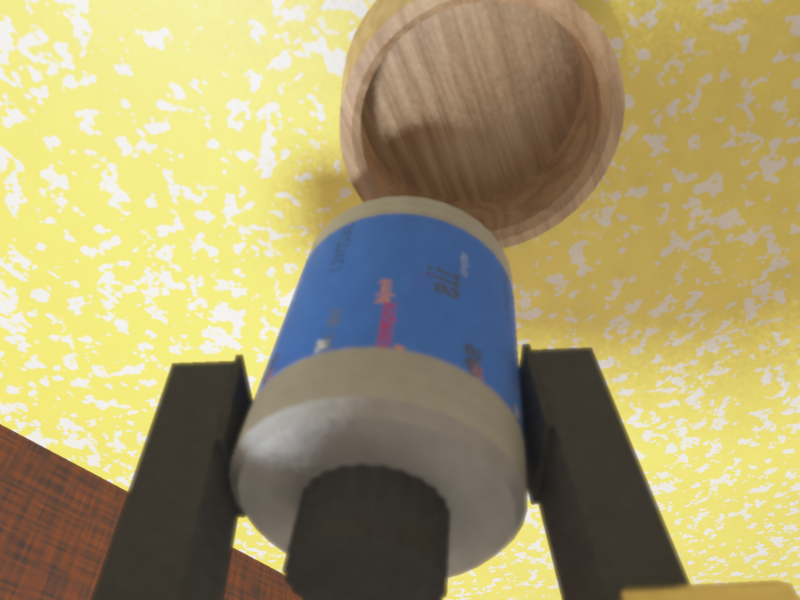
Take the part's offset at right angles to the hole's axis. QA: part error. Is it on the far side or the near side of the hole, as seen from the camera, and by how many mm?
Far side, 23.0 mm
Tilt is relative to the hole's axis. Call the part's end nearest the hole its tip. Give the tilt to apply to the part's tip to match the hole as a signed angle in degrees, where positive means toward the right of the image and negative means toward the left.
-8°
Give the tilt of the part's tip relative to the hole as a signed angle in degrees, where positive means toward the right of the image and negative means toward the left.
+8°
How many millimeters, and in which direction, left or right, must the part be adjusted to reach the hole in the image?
24.1 mm, right
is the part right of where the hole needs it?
no
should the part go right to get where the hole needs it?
yes
